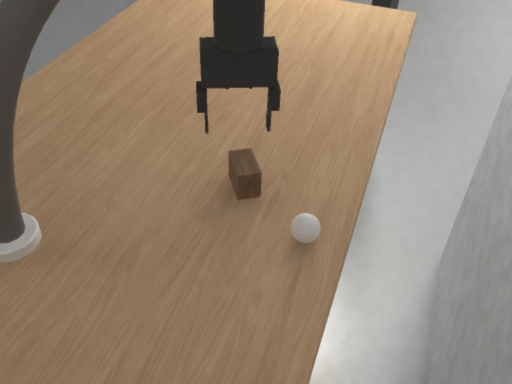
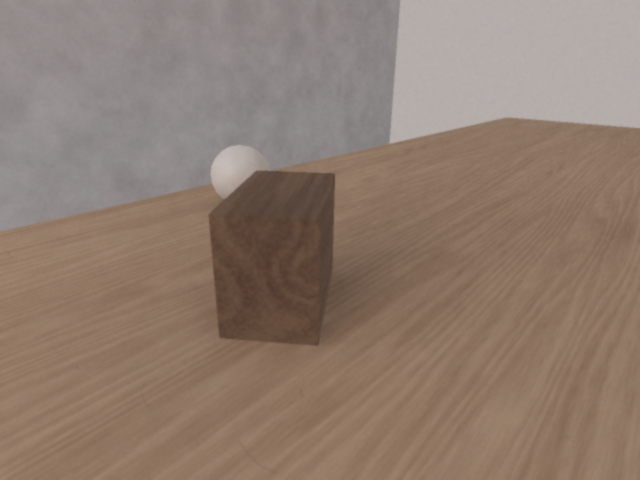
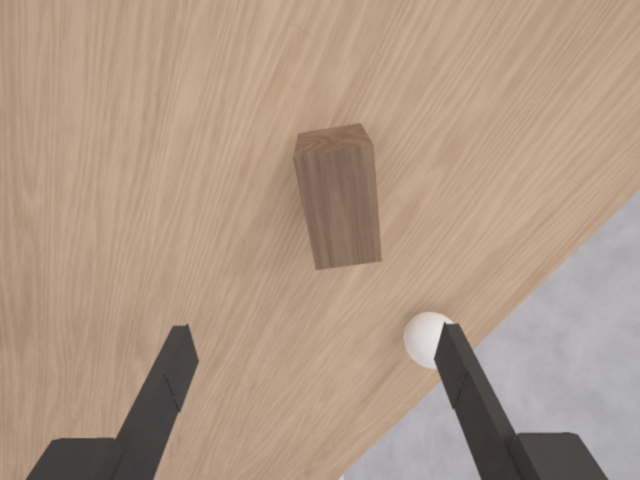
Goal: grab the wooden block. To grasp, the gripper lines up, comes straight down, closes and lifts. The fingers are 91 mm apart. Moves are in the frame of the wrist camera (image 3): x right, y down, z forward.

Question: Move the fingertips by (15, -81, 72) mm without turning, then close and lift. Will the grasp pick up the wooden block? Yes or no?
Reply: Yes

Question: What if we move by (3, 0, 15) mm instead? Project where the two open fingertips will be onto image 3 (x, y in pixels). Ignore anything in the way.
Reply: (214, 331) and (431, 329)

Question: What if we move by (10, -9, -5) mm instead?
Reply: (217, 322) and (472, 320)

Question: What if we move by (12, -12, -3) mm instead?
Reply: (225, 311) and (475, 310)
